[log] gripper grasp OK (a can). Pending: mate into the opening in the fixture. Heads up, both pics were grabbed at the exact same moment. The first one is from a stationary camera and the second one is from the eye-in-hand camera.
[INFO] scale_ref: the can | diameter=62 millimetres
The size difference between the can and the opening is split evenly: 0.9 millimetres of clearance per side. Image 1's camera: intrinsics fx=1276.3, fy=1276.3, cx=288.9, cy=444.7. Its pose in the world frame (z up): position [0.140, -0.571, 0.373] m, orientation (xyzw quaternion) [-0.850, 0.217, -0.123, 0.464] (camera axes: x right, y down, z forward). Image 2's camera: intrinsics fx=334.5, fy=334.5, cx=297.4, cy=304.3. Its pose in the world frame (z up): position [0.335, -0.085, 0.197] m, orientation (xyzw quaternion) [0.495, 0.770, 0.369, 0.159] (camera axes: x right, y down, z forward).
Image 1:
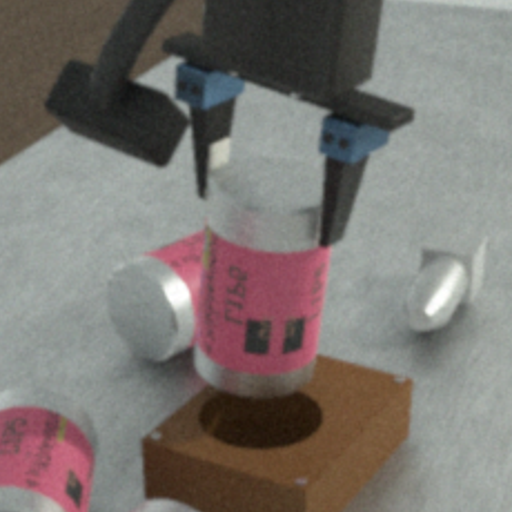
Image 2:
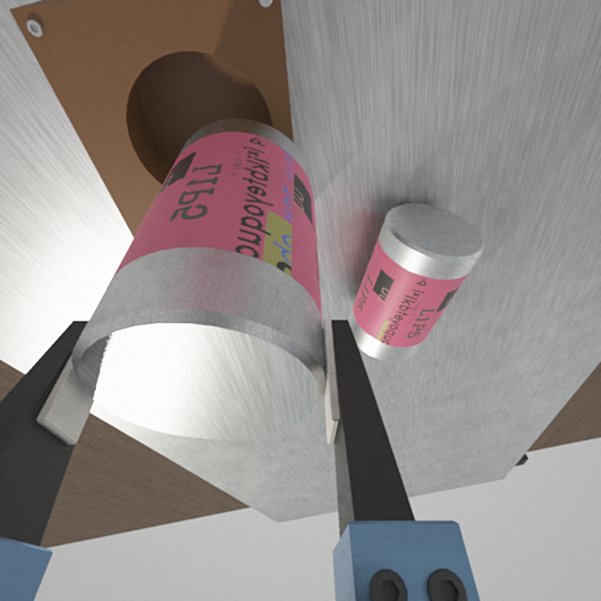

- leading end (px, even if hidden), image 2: (246, 189)
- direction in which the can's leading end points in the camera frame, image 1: [-0.11, 0.80, 0.58]
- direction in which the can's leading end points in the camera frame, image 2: [0.00, -0.74, 0.68]
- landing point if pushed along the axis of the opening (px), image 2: (245, 174)
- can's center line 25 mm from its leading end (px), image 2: (240, 220)

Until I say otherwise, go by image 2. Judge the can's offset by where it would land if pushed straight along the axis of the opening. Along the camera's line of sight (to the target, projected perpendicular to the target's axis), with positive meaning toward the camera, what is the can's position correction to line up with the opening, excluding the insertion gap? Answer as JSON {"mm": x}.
{"mm": 13.9}

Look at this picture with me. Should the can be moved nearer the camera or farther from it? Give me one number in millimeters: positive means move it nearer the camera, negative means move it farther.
+13.9 mm
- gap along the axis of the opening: 14.9 mm
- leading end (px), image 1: (253, 366)

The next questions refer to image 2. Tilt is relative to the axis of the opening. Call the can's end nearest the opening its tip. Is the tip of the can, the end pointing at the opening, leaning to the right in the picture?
Yes

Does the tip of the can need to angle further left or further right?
Further left

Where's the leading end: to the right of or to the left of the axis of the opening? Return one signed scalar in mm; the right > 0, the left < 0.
20.1

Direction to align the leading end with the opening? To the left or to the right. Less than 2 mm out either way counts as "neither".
left
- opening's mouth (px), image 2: (203, 138)
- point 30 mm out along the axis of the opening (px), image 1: (260, 363)
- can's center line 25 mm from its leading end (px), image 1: (258, 325)

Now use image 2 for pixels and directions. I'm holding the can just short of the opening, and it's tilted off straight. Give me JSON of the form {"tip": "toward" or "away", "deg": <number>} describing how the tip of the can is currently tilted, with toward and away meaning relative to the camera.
{"tip": "toward", "deg": 2}

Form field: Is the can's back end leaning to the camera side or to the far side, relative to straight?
The back end leans 2° to the far side.
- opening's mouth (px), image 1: (260, 415)
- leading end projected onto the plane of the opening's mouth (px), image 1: (253, 391)
